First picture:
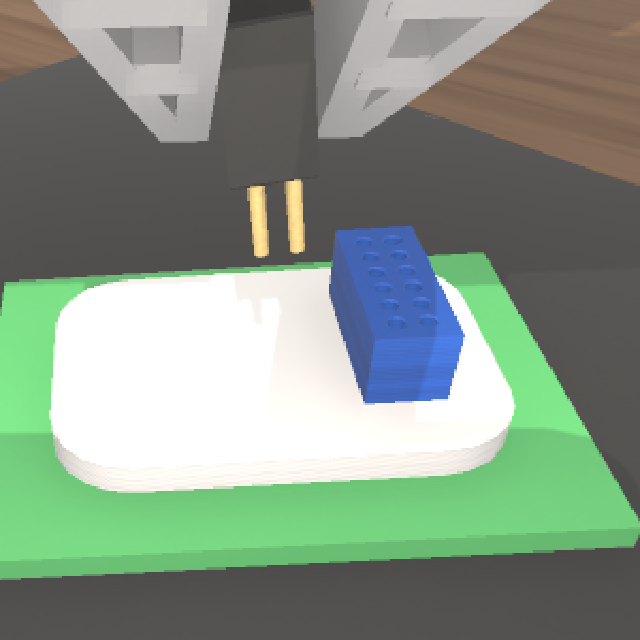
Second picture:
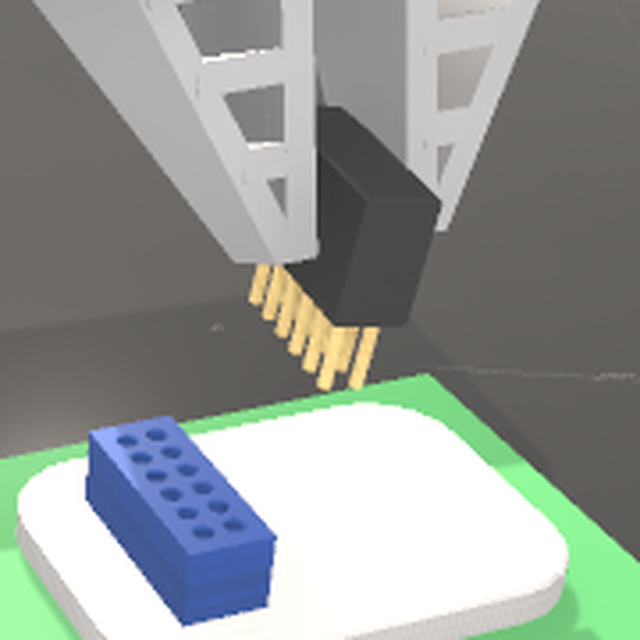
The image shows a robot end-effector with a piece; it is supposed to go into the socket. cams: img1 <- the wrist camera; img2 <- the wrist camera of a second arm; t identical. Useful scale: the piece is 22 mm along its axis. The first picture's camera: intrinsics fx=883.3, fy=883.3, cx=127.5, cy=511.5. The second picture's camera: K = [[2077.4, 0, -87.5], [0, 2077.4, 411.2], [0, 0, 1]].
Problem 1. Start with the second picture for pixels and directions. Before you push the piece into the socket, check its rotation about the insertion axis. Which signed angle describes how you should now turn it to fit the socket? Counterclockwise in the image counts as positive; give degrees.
+5.7°
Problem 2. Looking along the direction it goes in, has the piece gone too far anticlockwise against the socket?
No
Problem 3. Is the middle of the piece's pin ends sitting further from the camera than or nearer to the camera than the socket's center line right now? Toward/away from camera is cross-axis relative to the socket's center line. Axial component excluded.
further
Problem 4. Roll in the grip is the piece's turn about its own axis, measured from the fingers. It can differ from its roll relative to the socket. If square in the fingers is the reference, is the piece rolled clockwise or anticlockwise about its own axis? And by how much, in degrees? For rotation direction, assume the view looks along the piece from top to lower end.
5.6° clockwise
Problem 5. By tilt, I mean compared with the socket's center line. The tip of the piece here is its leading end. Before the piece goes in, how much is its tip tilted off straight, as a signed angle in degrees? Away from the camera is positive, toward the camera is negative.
-3.0°
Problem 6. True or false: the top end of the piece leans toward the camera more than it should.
False
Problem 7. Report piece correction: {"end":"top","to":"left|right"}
{"end":"top","to":"left"}
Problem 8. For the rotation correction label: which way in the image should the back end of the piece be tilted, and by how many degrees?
Left, 6.9°
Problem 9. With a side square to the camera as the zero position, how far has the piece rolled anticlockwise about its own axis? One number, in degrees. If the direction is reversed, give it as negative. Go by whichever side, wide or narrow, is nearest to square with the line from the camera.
+31.1
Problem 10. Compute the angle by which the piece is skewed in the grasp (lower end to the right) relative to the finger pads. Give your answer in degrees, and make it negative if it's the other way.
-9.6
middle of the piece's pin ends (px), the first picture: (276, 208)
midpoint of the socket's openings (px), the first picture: (395, 278)
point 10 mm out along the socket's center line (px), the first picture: (409, 197)
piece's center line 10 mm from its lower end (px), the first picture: (269, 112)
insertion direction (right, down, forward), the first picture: [0.06, 0.69, 0.72]
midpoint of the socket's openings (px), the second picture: (179, 481)
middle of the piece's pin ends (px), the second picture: (303, 342)
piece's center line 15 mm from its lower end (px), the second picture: (339, 211)
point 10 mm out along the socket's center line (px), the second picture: (187, 399)
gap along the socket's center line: 12 mm
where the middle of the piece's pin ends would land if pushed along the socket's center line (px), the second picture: (291, 436)
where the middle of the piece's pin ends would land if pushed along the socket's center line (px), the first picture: (269, 303)
